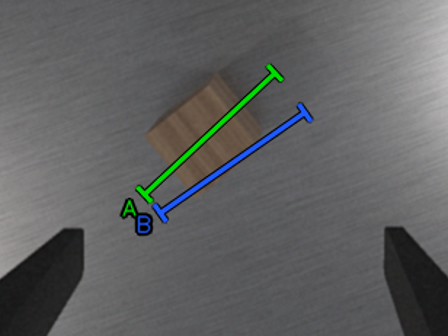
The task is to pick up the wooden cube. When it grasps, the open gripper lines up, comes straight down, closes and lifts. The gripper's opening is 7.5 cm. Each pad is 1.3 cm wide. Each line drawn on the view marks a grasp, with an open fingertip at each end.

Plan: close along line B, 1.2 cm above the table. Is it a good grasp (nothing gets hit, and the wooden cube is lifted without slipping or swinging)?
Yes
